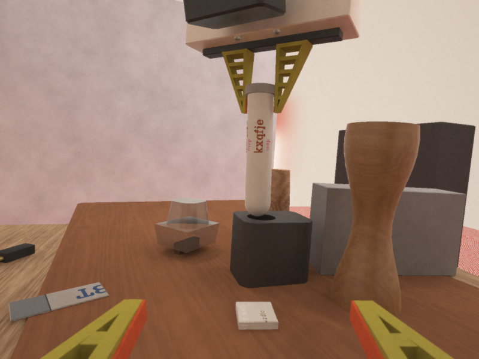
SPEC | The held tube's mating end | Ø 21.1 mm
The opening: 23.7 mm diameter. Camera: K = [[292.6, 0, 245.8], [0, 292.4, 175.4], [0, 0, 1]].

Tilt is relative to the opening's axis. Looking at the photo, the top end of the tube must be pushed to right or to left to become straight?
right
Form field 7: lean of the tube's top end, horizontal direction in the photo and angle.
Left, 2°
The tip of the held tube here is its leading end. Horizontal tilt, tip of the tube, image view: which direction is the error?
Right
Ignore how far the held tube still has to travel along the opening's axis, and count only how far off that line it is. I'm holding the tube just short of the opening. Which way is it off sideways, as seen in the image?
Left.
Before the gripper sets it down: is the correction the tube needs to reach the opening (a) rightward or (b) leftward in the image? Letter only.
a
